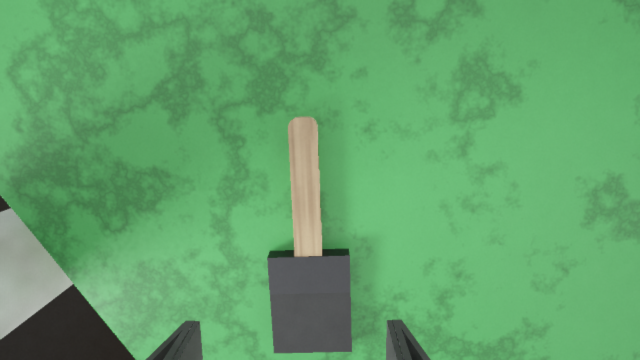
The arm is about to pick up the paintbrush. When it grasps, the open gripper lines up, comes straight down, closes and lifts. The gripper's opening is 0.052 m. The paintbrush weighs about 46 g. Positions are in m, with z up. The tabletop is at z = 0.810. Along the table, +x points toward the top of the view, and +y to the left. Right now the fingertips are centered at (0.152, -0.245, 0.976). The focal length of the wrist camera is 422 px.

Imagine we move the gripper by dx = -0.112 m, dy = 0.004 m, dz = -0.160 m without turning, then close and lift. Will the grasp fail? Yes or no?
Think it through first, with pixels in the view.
Open fingertips: (270, 351) and (343, 351)
Their height above the table: 0.006 m
Way in: a finger hits the paintbrush at (344, 351).
Answer: Yes

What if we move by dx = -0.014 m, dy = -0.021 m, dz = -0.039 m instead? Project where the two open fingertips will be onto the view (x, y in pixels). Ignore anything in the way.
(288, 313) and (426, 312)

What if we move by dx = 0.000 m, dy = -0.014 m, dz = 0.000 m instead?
(252, 340) and (437, 339)

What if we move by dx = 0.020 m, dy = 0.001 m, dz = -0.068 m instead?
(242, 206) and (363, 204)

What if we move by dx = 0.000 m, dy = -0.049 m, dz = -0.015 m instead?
(368, 313) and (533, 312)

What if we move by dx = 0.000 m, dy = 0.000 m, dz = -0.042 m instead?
(233, 276) and (370, 275)

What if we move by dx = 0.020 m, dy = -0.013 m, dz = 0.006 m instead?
(241, 283) and (444, 282)
